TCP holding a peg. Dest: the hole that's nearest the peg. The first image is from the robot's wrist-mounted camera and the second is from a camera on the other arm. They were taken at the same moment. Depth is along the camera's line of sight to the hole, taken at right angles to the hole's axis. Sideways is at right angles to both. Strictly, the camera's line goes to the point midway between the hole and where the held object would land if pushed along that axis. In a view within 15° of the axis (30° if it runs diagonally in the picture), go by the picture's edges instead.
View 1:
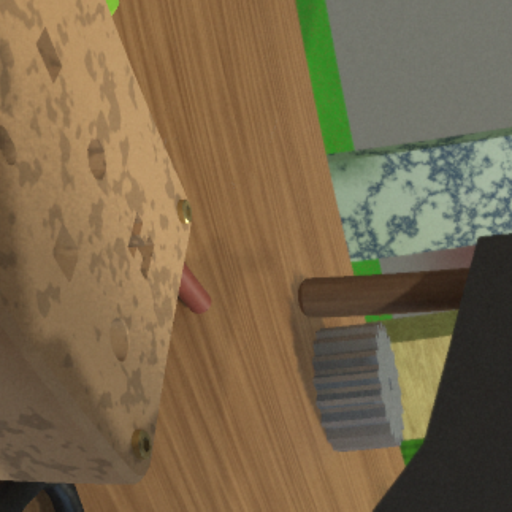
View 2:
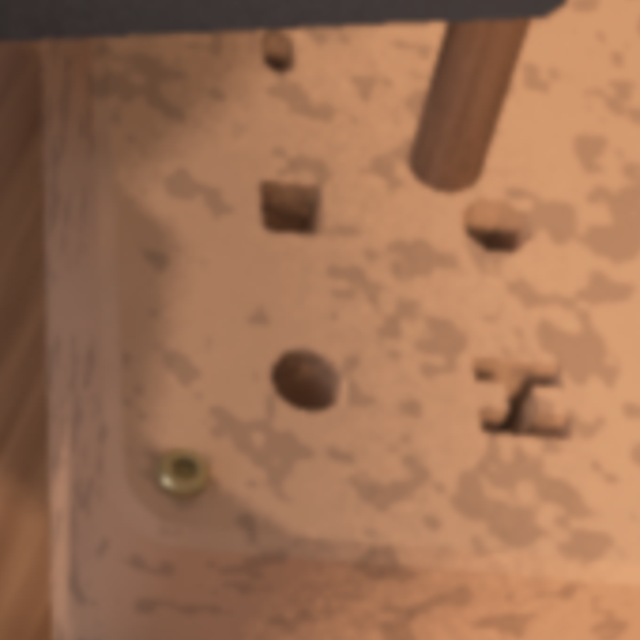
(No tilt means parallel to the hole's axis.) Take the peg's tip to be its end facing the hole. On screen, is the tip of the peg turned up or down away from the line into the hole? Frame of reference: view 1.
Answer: up

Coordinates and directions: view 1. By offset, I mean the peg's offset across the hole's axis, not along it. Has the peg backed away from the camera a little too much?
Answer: Yes

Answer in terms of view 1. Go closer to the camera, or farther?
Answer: Closer.

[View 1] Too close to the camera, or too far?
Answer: Too far.

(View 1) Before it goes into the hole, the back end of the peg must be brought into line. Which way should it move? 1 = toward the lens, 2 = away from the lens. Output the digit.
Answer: 2

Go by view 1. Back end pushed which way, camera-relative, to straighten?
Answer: Away from the camera.

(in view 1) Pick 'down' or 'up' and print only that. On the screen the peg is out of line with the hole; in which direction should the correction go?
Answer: down

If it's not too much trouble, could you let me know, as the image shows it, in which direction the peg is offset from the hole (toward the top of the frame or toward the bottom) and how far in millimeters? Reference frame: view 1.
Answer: Toward the top of the frame, 3.6 mm

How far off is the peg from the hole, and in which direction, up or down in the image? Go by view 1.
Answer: 3.6 mm up
